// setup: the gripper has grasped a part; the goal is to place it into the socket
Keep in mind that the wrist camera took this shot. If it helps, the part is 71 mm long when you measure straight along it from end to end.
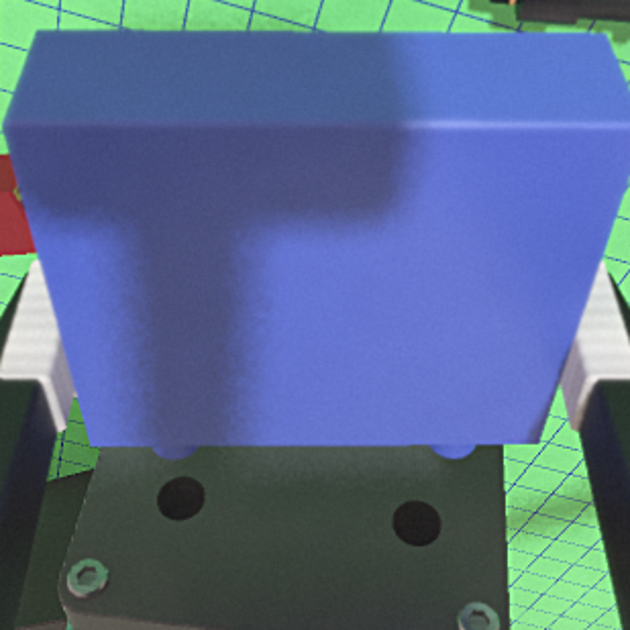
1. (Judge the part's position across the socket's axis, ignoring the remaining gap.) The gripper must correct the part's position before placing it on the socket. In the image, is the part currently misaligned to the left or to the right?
To the right
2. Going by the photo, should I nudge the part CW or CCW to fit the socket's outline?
Nudge it 7° CW.
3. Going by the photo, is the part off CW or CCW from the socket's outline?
It's off 7° CCW.
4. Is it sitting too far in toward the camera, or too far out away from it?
Too far in toward the camera
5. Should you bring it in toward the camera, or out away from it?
Out away from it
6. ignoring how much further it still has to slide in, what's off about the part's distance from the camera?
it's too close
